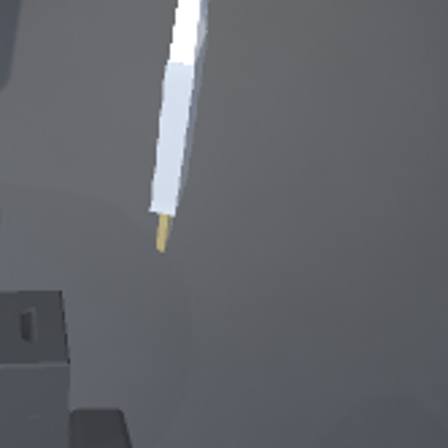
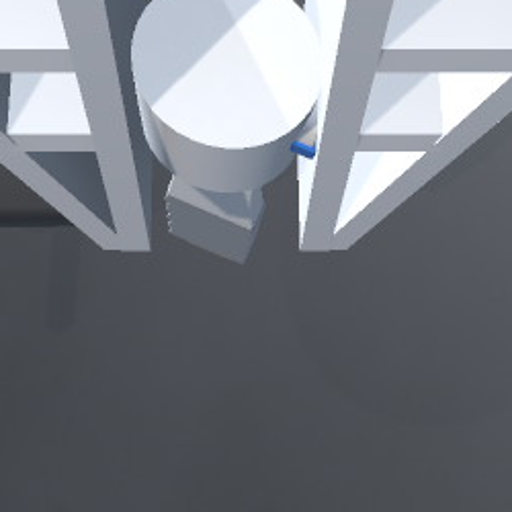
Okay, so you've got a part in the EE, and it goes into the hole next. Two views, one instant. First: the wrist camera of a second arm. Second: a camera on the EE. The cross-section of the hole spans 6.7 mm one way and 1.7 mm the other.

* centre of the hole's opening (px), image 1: (28, 325)
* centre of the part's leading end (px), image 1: (163, 239)
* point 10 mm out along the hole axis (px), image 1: (28, 270)
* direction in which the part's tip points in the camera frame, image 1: [0.02, 0.76, 0.66]
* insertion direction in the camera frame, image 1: [0.00, 0.81, 0.58]
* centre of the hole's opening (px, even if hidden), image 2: (96, 79)
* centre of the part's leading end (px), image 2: (211, 246)
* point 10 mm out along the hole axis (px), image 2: (97, 57)
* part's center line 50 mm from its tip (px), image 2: (218, 163)
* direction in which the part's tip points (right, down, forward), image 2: [-0.02, 0.10, 0.99]
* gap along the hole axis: 0.0026 m
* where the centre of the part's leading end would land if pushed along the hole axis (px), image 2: (209, 248)
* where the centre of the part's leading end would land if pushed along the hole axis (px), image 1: (161, 252)
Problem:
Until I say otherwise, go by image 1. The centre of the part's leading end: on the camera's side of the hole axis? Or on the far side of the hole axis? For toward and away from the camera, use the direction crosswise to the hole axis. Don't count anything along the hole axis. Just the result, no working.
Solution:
far side
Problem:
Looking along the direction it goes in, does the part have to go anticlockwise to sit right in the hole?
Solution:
Yes
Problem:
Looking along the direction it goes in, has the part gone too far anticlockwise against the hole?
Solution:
No
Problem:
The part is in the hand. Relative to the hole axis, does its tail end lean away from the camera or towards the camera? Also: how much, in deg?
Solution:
towards, 5°
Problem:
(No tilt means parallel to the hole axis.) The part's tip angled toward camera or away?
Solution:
away
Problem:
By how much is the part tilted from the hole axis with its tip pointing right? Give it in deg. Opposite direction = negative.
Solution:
0
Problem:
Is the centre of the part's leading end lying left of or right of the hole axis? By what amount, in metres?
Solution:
right, 0.0191 m
